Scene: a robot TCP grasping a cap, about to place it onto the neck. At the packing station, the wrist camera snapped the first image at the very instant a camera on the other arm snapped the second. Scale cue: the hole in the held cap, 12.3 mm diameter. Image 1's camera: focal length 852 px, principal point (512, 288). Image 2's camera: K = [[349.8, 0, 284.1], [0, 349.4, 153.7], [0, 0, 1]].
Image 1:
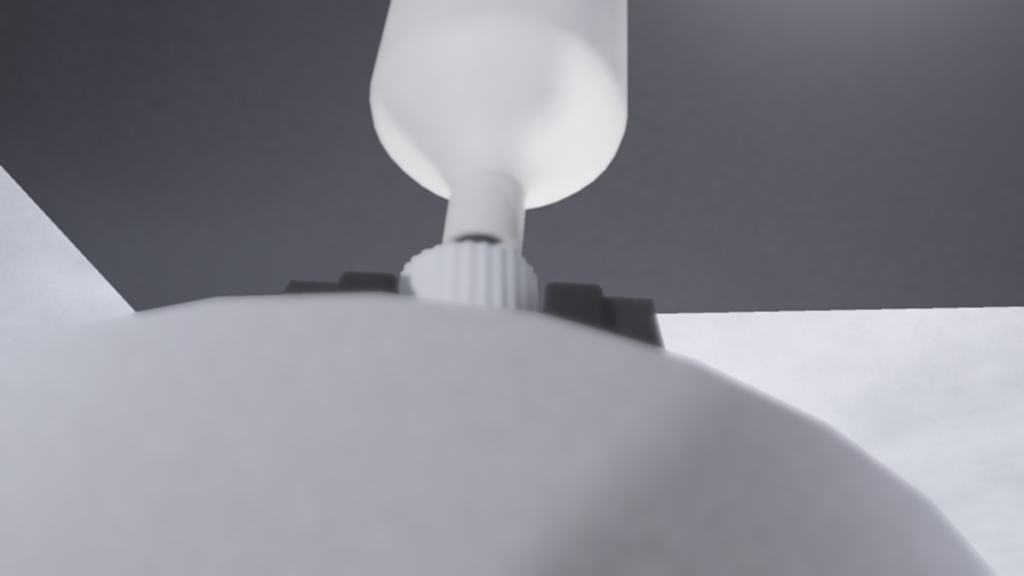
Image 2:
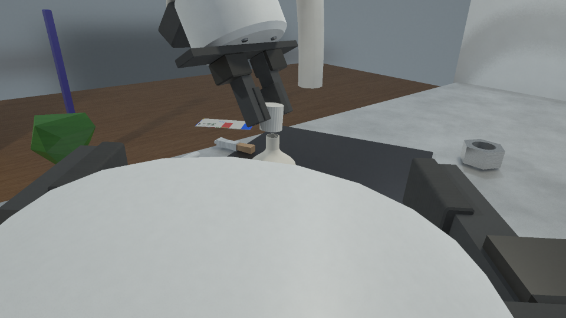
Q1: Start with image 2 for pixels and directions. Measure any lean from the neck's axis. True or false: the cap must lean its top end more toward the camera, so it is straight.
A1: True
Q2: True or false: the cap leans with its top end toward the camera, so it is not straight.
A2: False
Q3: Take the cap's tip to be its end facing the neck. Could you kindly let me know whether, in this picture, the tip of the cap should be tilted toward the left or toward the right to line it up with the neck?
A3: The tip should be tilted toward the right.
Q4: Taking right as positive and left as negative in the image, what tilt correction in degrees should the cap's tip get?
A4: 3°
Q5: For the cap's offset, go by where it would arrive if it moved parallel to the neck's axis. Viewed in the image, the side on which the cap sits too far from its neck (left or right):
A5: Left
